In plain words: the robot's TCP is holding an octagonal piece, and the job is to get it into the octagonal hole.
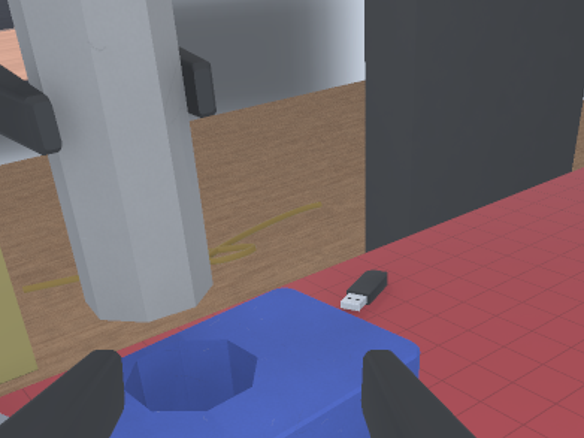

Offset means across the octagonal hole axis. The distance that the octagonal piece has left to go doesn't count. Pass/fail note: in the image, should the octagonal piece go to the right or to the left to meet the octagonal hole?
To the right
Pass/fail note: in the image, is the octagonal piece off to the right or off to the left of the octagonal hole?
Off to the left
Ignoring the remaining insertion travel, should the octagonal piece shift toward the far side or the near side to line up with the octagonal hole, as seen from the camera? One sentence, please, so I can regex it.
It should shift toward the near side.
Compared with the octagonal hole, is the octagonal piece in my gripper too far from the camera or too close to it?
It's too far from the camera.
